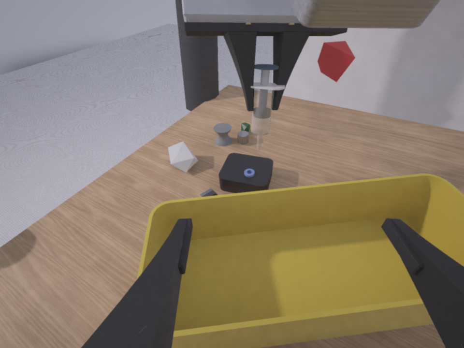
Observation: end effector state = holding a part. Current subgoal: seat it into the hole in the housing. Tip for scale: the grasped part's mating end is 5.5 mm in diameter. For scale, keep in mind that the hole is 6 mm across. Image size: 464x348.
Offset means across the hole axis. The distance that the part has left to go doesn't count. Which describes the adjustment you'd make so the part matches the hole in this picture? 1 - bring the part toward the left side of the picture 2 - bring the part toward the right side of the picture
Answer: 1
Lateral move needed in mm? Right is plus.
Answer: -9.2 mm
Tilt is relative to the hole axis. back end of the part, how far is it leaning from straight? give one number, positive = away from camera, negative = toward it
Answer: +10°
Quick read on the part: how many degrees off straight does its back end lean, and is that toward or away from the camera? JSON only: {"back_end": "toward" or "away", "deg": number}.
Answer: {"back_end": "away", "deg": 10}
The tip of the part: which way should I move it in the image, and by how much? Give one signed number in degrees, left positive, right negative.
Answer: -2°
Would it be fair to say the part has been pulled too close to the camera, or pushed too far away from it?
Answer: pushed
